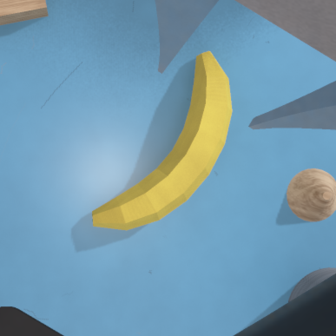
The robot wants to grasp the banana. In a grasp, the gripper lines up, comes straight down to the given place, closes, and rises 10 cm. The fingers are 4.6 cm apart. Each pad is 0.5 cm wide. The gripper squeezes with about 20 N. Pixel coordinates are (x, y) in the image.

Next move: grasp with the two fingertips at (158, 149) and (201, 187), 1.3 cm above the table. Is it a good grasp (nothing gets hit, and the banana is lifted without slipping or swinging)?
Yes.
